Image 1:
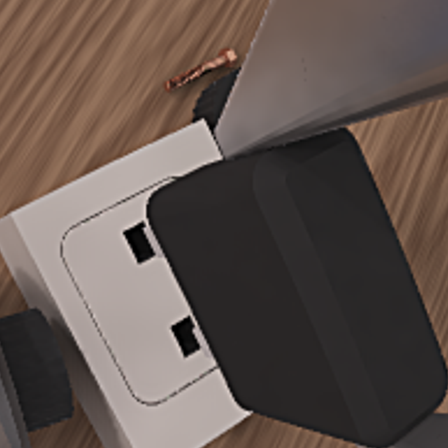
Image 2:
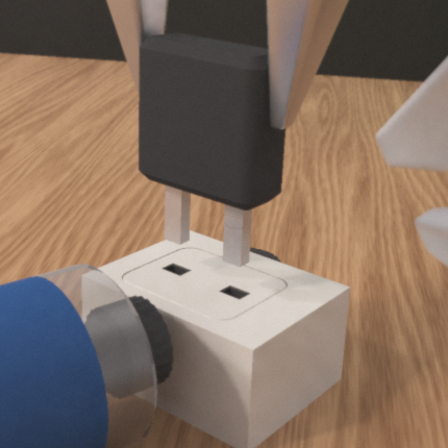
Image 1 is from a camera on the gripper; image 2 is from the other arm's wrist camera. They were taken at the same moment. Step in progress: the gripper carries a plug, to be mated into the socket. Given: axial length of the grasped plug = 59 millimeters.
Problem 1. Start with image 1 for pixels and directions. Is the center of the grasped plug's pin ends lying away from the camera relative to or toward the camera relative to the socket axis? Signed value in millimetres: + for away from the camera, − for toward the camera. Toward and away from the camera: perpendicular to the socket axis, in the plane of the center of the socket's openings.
-0.1

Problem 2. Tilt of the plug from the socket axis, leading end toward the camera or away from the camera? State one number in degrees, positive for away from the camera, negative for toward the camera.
0

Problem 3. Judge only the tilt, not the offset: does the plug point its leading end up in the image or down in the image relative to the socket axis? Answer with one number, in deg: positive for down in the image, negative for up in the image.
0

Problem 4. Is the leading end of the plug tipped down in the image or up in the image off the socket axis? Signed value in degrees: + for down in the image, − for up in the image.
0
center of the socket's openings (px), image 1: (164, 290)
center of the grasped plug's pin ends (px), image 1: (182, 289)
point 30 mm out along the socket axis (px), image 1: (232, 290)
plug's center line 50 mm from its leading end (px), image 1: (332, 289)
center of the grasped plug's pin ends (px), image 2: (205, 251)
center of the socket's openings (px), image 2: (204, 280)
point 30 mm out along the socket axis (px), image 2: (208, 182)
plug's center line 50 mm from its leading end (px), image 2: (211, 79)
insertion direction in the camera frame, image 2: [-0.05, 0.94, 0.33]
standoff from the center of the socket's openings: 9.1 mm
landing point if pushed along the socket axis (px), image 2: (204, 280)
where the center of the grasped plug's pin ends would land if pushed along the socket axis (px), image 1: (164, 289)
